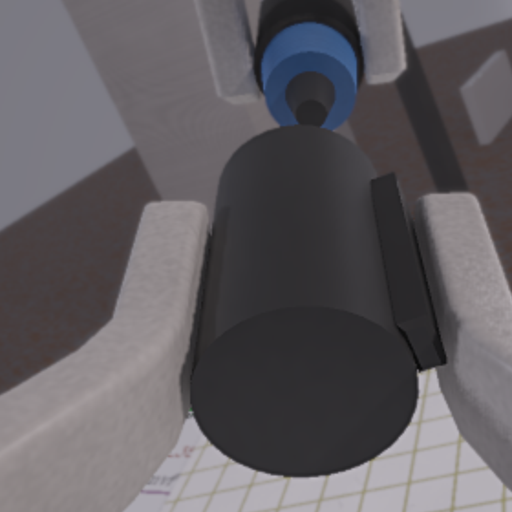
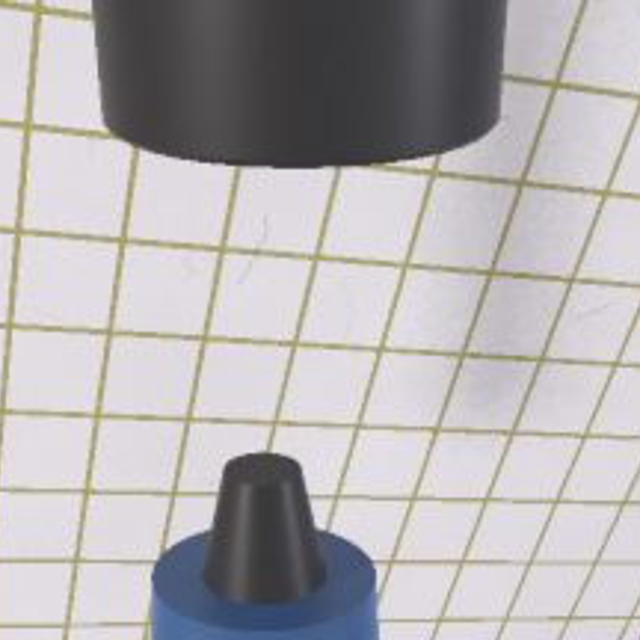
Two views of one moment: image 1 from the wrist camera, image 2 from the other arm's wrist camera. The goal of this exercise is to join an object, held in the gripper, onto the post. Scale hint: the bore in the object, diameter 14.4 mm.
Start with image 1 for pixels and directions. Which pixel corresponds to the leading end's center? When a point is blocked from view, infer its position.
(299, 197)
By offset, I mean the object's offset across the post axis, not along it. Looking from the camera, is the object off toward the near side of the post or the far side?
Far side
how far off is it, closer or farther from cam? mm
farther, 2.5 mm
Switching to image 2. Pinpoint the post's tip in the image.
(262, 468)
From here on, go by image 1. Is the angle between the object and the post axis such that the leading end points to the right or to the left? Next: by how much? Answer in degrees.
0.6° left
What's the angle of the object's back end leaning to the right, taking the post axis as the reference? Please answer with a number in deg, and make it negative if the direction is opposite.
0.6
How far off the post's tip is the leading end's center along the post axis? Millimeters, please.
15.6 mm
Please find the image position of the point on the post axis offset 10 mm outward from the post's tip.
(312, 152)
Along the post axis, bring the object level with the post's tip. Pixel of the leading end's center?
(298, 133)
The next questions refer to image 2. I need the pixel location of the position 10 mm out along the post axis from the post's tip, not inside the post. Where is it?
(259, 263)
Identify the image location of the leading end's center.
(301, 120)
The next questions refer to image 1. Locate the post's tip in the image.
(311, 114)
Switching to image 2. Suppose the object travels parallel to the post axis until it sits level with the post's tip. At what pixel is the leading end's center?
(300, 449)
